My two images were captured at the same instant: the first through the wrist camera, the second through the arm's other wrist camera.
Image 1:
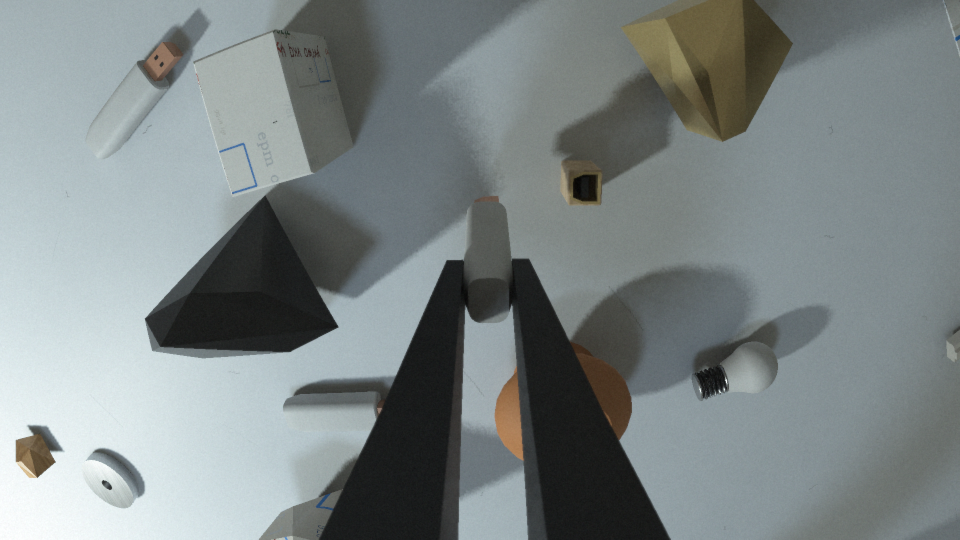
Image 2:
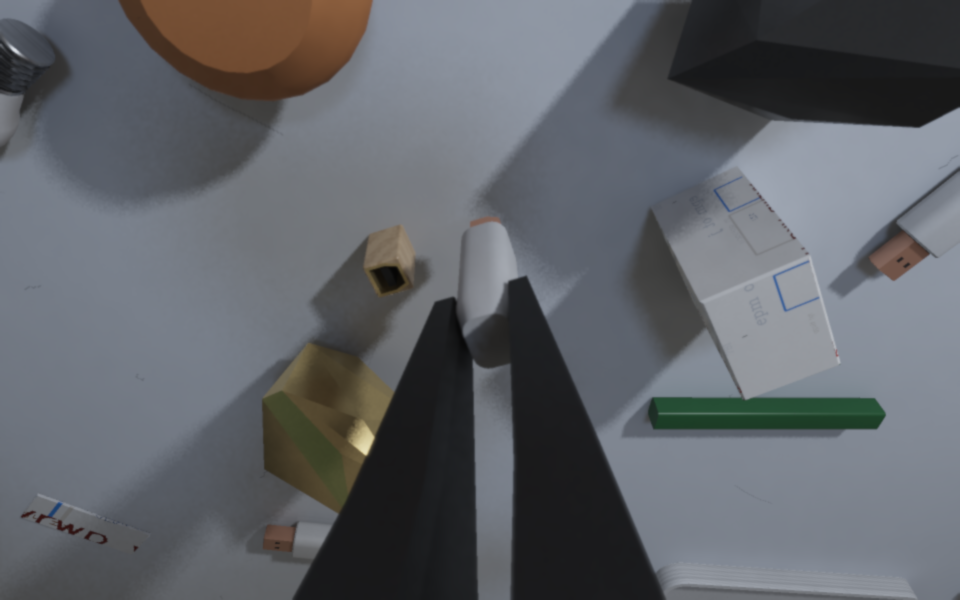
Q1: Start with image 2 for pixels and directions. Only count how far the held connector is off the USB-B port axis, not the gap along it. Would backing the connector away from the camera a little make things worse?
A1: No

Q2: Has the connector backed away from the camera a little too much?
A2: No

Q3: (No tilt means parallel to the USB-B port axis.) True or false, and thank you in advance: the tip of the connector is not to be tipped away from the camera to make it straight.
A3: True

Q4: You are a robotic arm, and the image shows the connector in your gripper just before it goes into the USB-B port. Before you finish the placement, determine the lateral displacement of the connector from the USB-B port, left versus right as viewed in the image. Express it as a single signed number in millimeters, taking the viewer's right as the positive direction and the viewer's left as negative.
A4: +26.1 mm

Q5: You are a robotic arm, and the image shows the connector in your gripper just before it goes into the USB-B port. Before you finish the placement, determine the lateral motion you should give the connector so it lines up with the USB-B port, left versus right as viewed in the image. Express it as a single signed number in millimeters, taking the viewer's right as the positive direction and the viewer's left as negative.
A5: -26.1 mm

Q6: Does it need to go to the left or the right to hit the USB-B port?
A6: left

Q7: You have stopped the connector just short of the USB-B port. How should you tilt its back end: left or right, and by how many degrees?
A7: Right, 3°

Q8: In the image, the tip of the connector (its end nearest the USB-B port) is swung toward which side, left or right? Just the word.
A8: right
